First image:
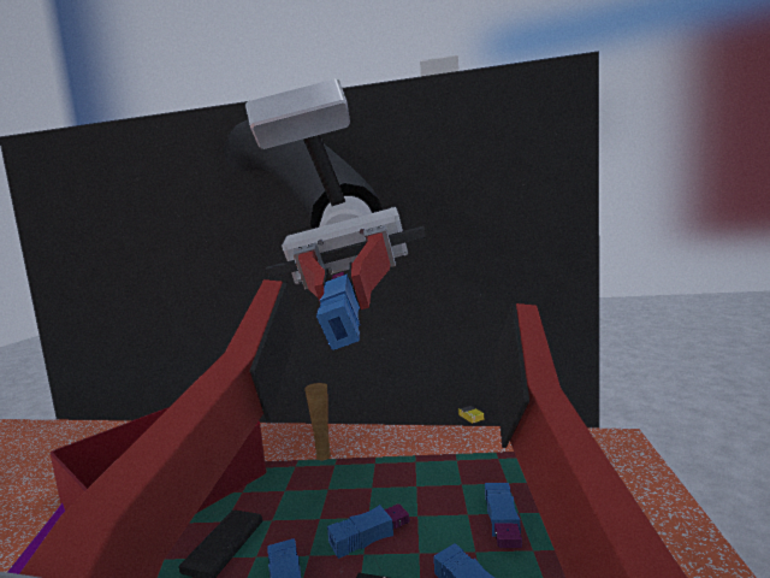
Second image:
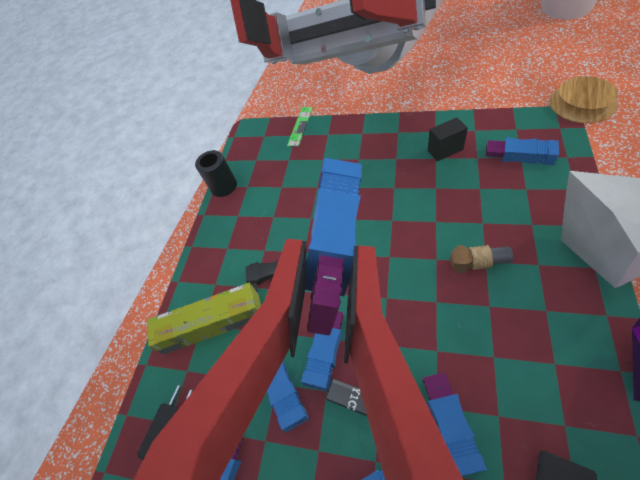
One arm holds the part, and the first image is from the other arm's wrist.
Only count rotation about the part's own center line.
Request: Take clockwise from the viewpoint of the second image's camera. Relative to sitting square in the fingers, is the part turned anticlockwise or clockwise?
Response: clockwise
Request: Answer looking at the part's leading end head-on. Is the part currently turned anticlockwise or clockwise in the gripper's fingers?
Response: anticlockwise
